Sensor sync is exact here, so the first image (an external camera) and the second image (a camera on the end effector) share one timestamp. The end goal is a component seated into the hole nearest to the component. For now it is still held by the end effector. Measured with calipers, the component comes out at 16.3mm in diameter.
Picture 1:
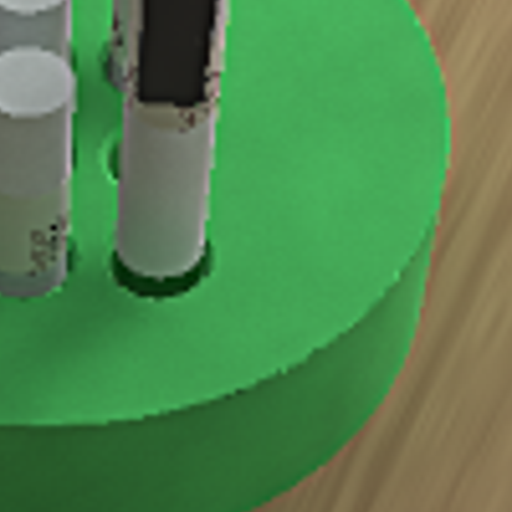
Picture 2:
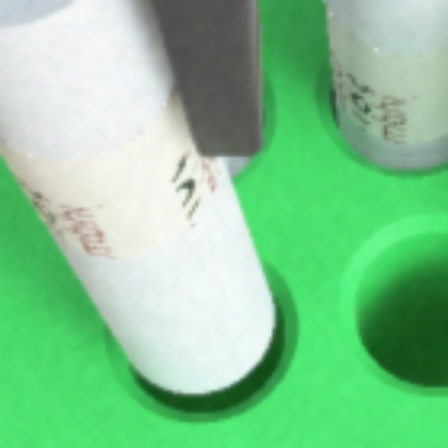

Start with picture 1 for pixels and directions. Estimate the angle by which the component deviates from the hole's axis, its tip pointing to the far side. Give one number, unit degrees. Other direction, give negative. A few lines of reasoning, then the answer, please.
Tip at (158, 246)
30 mm back along its center line: (168, 136)
If it were straight, that would be at (168, 131)
The difference has a component of 5.0 px to the near side
At about 4.15 px/mm, that's 5.0 / 4.15 = 1.2 mm
Its tail end leans asin(1.2 / 30) = 2° that way, so its tip points to the far side
Answer: 2
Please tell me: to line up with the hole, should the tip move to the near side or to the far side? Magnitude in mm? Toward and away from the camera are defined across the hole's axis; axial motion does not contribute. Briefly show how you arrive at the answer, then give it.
Picture 1: tip at (158, 246), hole at (157, 256)
Picture 2: tip at (197, 321), hole at (201, 329)
Let g be the gap along the axis, d the offset away from picture 1's camera, and s the offset to the right in picture 1
s ≈ 0.1 mm
In picture 1 it looks 1.8 mm out along the axis: 0.67 g + 0.74 d = 1.8
In picture 2 it looks -0.1 mm across the axis (right is positive): 0.95 d - 0.31 s = -0.1
Solving: g = 2.8 mm, d = -0.1 mm
Answer: far side, 0.1 mm
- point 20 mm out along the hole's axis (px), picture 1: (163, 181)
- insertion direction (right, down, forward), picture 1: [0.01, 0.53, 0.85]
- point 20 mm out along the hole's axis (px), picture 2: (178, 262)
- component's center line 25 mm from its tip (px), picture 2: (156, 234)
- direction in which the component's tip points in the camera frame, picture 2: [0.06, 0.28, 0.96]
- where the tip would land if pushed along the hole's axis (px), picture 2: (200, 330)
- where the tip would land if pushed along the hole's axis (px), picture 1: (158, 256)
